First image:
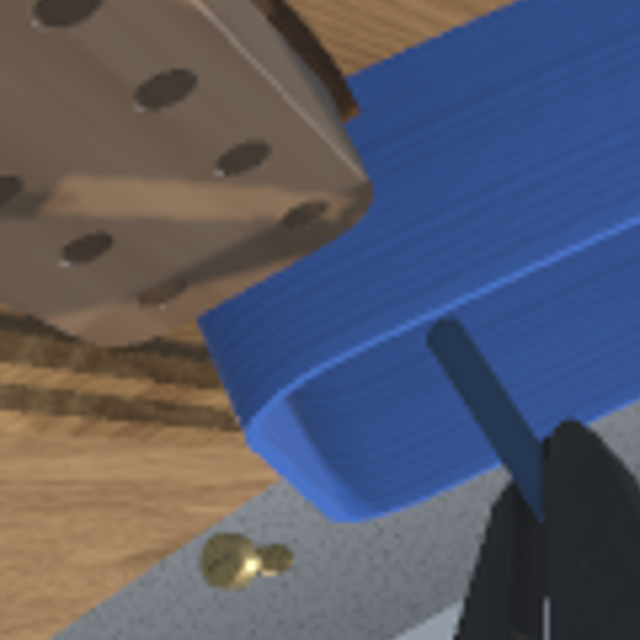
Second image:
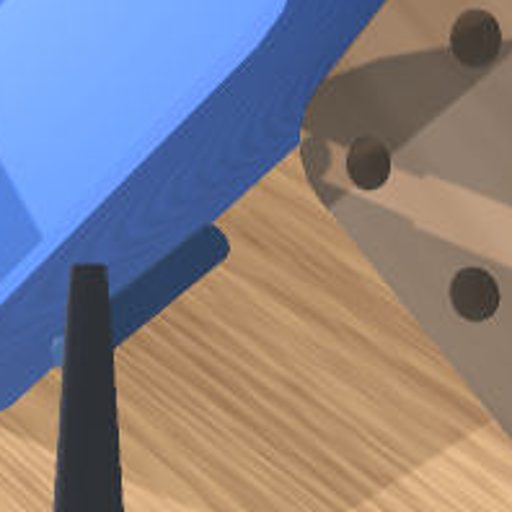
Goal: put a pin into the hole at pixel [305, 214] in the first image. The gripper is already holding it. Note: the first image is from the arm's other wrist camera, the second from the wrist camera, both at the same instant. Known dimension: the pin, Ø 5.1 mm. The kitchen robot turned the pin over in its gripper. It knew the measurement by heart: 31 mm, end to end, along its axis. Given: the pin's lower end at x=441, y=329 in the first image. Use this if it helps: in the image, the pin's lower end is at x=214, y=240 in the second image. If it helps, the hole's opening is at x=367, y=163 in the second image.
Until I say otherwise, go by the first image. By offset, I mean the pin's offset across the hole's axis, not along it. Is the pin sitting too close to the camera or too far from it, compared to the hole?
Too close
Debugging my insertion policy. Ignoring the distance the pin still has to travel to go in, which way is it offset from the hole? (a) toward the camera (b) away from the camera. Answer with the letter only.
a
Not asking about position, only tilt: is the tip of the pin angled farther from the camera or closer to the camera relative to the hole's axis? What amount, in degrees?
farther, 16 degrees
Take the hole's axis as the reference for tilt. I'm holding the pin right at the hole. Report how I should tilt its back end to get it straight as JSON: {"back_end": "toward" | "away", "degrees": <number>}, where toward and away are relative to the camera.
{"back_end": "away", "degrees": 16}
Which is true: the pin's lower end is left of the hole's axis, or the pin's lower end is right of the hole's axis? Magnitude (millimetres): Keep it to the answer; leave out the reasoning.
right, 9.7 mm
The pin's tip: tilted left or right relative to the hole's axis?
left
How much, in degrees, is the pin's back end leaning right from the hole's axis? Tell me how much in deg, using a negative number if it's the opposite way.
6
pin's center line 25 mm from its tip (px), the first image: x=537, y=478
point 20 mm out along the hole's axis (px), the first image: x=364, y=345
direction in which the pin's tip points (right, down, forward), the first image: [-0.48, -0.75, 0.45]
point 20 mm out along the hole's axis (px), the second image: x=272, y=184
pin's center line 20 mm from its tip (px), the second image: x=121, y=314
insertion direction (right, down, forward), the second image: [0.69, -0.20, 0.69]
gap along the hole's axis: 22.9 mm
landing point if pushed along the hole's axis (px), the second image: x=324, y=213
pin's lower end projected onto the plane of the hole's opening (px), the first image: x=370, y=179
